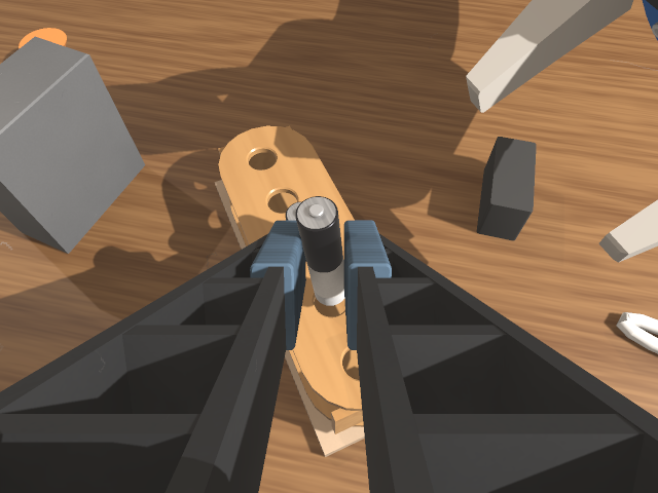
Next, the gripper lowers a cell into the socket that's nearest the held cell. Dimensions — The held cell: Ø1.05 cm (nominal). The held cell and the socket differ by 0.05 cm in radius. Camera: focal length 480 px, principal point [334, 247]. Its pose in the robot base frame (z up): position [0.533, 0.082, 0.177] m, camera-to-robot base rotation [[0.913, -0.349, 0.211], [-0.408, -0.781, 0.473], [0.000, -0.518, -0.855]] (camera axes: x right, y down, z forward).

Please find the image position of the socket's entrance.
[330, 300]
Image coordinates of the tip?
[330, 291]
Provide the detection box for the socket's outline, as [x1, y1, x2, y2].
[313, 285, 347, 316]
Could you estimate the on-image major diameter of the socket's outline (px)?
34
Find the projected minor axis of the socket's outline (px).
31
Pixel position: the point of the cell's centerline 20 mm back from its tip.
[325, 260]
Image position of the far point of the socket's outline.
[330, 284]
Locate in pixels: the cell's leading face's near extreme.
[331, 305]
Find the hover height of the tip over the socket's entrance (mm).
6.8
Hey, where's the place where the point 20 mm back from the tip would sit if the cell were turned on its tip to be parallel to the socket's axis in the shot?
[330, 260]
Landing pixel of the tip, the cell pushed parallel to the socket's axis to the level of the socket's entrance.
[330, 300]
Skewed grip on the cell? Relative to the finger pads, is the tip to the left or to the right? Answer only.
Right
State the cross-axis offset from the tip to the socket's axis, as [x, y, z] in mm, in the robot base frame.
[0.0, 0.0, 0.0]
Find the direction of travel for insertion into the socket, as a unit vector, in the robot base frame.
[0.00, 0.00, -1.00]
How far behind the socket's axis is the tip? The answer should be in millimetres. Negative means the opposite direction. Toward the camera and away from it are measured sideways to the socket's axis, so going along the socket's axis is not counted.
0.0
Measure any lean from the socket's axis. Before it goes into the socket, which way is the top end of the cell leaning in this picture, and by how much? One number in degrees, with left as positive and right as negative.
4°
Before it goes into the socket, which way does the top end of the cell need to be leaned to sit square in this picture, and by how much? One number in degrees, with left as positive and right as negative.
-4°
